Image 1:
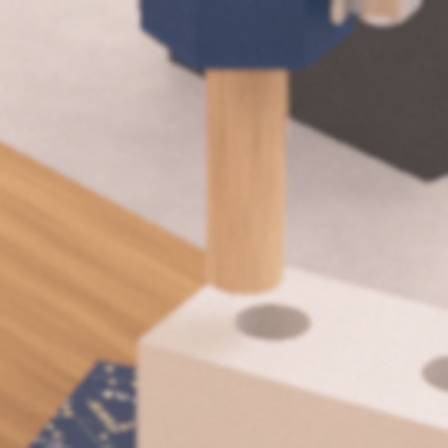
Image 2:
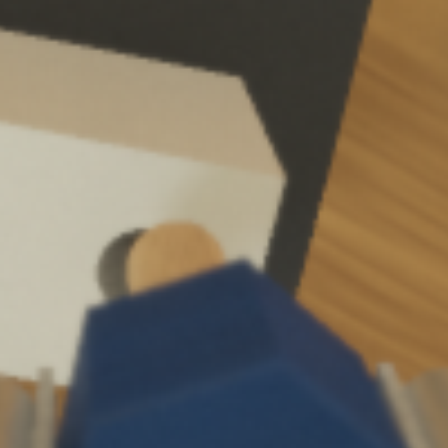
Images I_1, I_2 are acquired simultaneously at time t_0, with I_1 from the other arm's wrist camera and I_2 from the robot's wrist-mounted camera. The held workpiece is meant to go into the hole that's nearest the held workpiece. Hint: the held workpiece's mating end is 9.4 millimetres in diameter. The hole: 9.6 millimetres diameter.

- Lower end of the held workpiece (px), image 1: (244, 276)
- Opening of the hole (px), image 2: (144, 273)
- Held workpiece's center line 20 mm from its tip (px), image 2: (193, 345)
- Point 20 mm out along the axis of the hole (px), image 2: (154, 355)

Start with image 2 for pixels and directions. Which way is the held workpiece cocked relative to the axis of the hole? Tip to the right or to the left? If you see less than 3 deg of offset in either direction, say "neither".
neither
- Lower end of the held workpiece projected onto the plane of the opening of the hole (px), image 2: (171, 239)

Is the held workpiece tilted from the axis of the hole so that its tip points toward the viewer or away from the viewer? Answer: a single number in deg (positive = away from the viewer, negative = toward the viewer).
+2

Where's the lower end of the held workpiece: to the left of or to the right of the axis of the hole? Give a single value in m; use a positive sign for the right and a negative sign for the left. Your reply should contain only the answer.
+0.003

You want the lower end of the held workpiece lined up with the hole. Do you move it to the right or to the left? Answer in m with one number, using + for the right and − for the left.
-0.003

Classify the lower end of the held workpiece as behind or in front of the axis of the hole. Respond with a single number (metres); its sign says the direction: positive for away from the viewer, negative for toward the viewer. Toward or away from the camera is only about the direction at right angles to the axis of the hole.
-0.003

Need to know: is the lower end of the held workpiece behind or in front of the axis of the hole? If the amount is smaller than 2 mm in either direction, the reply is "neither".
In front
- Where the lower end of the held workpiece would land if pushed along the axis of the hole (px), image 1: (243, 331)
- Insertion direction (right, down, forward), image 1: [-0.07, 0.88, 0.48]
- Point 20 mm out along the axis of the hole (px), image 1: (277, 175)
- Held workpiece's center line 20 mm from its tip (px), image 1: (245, 127)
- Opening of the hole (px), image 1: (272, 321)
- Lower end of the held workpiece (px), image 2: (176, 267)
